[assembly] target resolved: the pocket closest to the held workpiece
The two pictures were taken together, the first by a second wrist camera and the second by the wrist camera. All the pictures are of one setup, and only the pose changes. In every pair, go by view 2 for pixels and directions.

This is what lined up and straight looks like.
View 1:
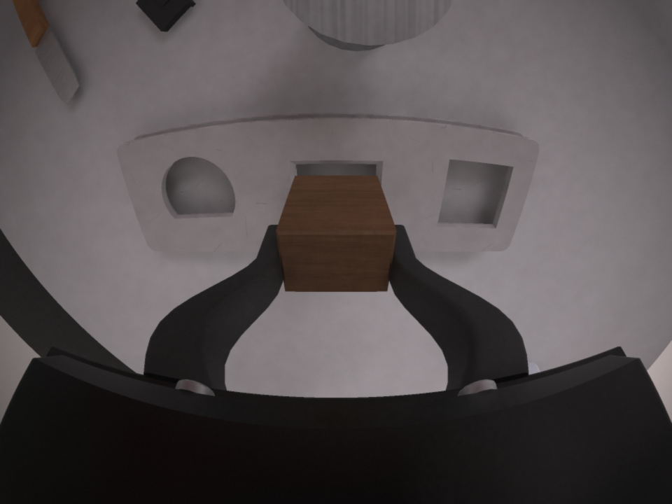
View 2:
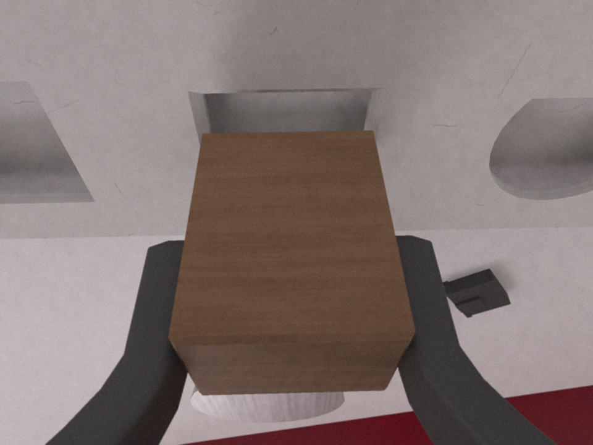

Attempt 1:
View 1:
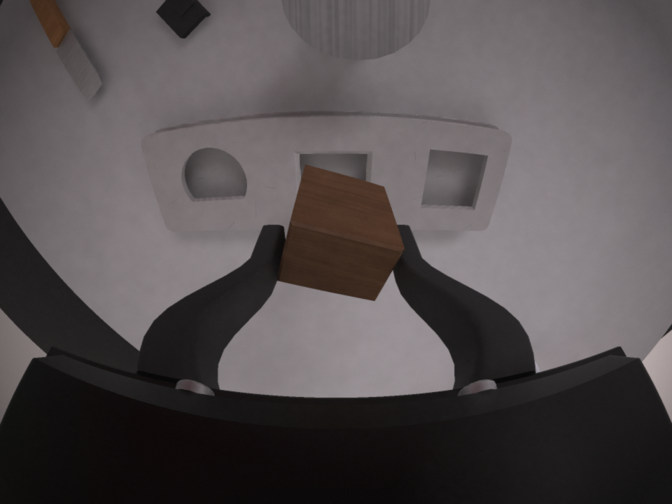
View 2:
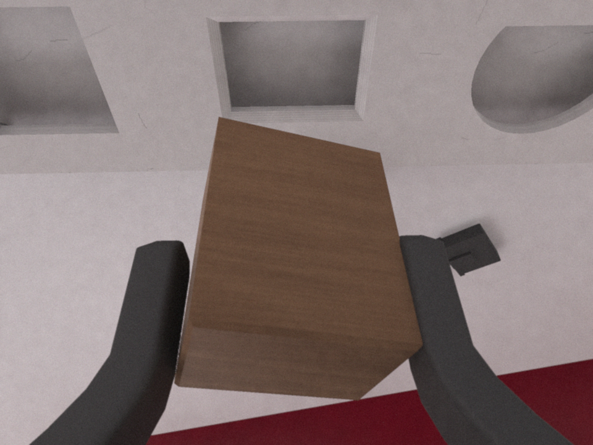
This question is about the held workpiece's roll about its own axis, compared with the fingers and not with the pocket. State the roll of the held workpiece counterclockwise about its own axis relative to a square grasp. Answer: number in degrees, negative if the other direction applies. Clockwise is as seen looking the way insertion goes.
-17

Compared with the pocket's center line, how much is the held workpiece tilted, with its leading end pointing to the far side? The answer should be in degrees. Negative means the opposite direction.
0

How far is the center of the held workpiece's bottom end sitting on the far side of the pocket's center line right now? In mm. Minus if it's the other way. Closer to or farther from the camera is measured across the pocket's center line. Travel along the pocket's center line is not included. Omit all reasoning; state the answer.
3.8
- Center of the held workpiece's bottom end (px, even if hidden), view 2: (287, 174)
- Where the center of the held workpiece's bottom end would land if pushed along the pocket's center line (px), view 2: (285, 89)

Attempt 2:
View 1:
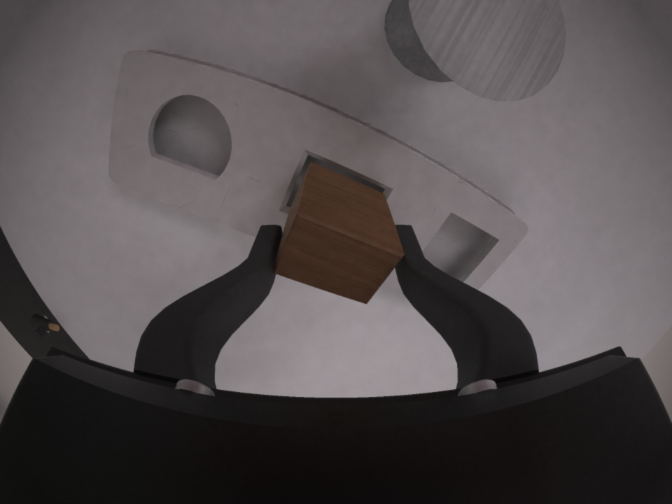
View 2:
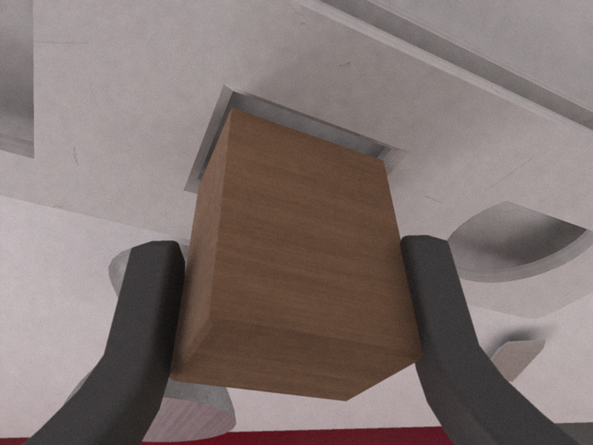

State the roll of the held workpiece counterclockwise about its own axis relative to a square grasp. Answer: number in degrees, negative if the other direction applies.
-25

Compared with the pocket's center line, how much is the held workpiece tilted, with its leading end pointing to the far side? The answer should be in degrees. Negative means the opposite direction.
0

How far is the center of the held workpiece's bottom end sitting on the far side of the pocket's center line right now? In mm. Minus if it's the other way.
-0.3
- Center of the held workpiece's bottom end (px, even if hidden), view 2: (288, 171)
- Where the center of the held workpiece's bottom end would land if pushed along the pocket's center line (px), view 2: (288, 170)
